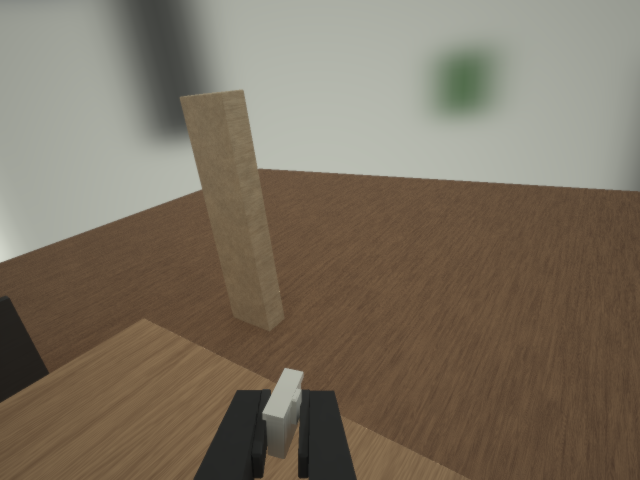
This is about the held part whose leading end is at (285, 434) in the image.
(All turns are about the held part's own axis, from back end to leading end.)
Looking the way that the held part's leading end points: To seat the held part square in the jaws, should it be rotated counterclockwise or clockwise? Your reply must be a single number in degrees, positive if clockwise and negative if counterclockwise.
-16
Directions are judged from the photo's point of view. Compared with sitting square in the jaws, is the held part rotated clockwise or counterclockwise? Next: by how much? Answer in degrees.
16° clockwise
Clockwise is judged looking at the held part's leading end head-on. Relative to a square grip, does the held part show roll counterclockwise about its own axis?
Yes
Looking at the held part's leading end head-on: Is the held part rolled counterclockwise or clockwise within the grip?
Counterclockwise
